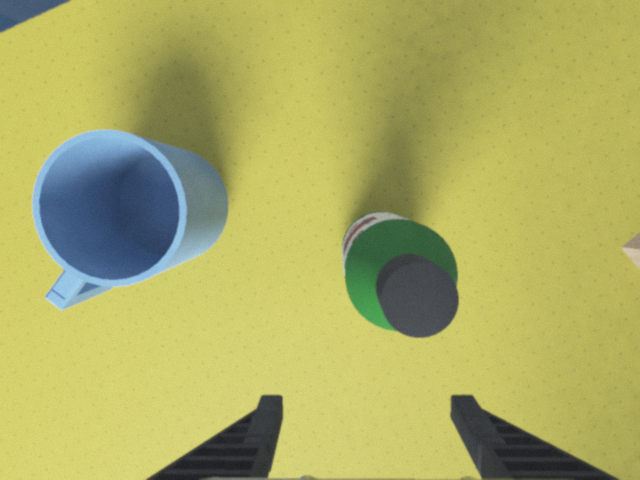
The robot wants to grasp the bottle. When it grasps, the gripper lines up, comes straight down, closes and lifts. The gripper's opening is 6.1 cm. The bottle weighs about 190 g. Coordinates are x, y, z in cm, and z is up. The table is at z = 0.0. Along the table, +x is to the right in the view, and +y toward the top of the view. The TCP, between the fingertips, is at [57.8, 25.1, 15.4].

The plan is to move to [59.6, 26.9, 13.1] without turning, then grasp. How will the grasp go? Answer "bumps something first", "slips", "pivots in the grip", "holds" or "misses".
misses

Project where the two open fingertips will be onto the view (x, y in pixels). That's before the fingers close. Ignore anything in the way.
[332, 339] and [480, 338]

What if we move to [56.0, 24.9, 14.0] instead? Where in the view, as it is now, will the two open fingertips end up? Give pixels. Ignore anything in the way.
[241, 394] and [393, 394]

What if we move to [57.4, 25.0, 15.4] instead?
[273, 411] and [439, 411]

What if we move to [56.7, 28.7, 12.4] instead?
[265, 294] and [407, 292]

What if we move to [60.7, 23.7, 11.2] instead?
[354, 393] and [488, 393]

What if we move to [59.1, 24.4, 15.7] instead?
[316, 431] and [486, 431]

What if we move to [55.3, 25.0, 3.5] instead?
[266, 318] and [362, 318]

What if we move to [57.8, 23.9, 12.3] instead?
[292, 399] and [430, 399]
